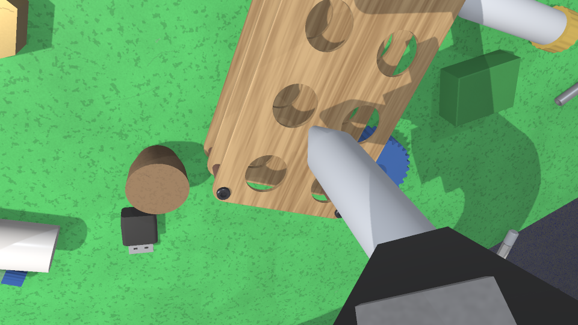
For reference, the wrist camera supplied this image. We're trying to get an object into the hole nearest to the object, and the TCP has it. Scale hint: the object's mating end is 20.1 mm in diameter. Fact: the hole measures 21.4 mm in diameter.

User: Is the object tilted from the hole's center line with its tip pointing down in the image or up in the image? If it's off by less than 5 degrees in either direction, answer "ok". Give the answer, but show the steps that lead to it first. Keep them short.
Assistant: Tip at (313, 130)
50 mm back along its center line: (373, 208)
If it were straight, that would be at (367, 202)
The difference has a component of 7.3 px down in the image
At about 2.53 px/mm, that's 7.3 / 2.53 = 2.9 mm
Its back end leans asin(2.9 / 50) = 3° that way, so its tip points up in the image
So: ok
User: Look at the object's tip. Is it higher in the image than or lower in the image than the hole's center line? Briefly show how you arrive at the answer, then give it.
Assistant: Tip at (313, 130), hole at (295, 106)
Gap along the axis ≈ 19.3 mm
Pushed straight in, it lands at (299, 112)
Its miss has a component of 6.2 px down in the image
Scale that way ≈ 2.03 px/mm
Offset = 6.2 / 2.03 = 3.1 mm
So: Lower
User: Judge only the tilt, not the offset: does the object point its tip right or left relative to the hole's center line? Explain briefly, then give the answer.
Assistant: Tip at (313, 130)
50 mm back along its center line: (373, 208)
If it were straight, that would be at (367, 202)
The difference has a component of 7.8 px right
At about 2.95 px/mm, that's 7.8 / 2.95 = 2.6 mm
Its back end leans asin(2.6 / 50) = 3° that way, so its tip points left
So: Left
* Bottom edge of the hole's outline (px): (295, 127)
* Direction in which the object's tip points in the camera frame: [-0.34, -0.56, 0.76]
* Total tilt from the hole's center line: 5 degrees
